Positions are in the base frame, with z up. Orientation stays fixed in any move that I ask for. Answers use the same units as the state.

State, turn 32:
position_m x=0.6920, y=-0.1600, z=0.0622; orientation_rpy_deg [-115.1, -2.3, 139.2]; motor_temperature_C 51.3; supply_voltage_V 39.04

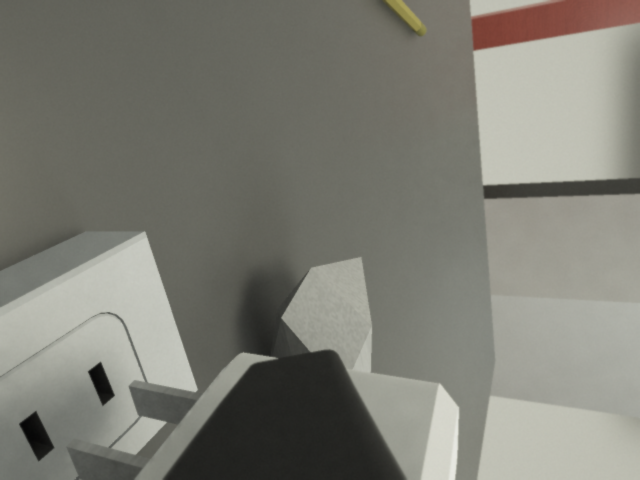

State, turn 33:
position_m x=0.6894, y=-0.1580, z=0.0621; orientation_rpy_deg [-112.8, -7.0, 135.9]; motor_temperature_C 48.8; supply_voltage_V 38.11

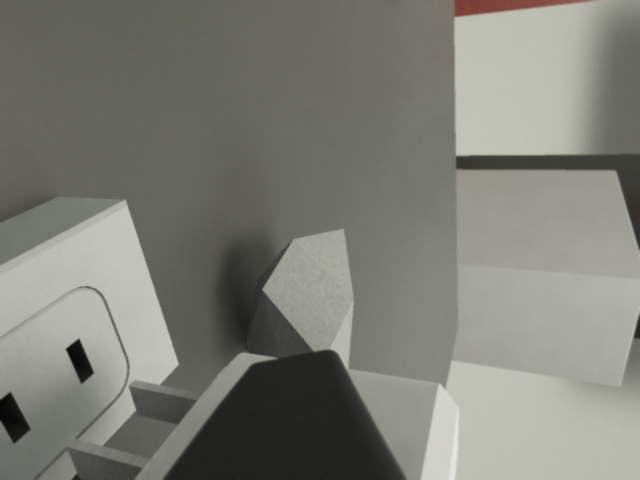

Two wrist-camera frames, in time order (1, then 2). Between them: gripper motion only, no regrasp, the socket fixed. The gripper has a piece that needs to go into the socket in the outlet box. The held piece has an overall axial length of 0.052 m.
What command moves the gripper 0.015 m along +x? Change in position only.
x=0.0150, y=0.0000, z=0.0000
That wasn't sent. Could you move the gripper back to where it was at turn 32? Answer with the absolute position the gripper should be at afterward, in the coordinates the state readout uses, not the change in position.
x=0.6920, y=-0.1600, z=0.0622
